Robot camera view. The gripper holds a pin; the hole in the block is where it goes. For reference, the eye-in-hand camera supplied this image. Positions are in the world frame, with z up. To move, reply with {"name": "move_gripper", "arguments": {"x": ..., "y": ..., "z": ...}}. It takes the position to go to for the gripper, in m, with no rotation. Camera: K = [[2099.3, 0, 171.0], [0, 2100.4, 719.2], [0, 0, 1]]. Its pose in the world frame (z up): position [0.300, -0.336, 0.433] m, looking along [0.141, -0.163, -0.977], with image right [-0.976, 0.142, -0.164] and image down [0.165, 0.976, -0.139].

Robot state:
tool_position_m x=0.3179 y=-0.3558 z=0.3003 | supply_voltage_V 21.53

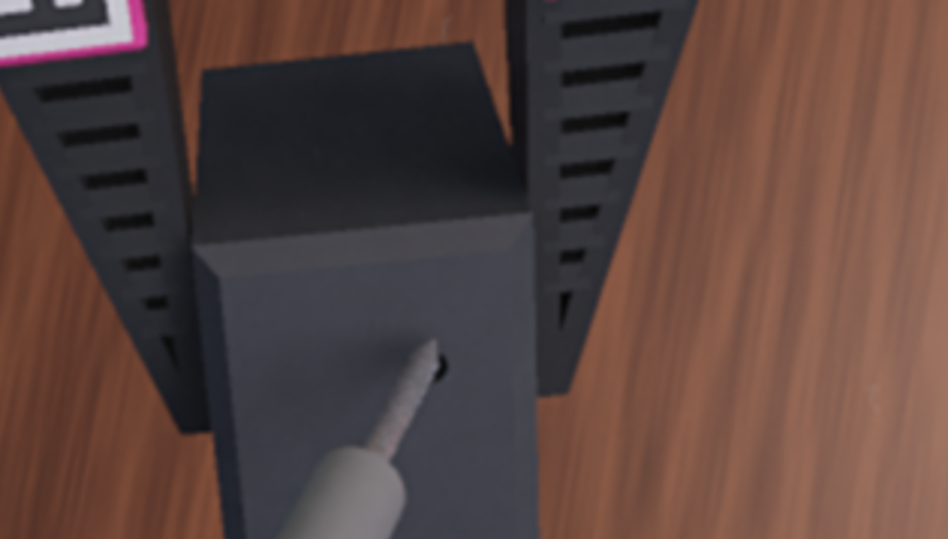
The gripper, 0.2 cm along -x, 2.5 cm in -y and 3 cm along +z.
{"name": "move_gripper", "arguments": {"x": 0.3159, "y": -0.3808, "z": 0.3303}}

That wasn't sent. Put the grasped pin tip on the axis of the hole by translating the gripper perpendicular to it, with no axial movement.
{"name": "move_gripper", "arguments": {"x": 0.3185, "y": -0.3537, "z": 0.2985}}
